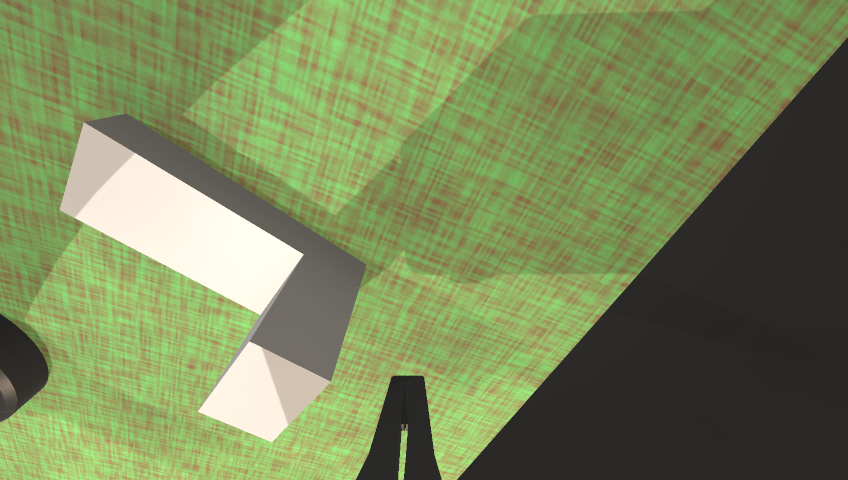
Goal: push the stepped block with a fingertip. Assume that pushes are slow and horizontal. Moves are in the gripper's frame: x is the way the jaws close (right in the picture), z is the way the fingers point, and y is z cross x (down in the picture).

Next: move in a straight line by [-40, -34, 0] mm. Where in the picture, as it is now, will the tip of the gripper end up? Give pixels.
[289, 311]

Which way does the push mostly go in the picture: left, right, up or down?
left

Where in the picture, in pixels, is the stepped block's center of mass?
[250, 276]

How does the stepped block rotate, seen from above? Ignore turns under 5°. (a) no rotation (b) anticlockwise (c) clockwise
b
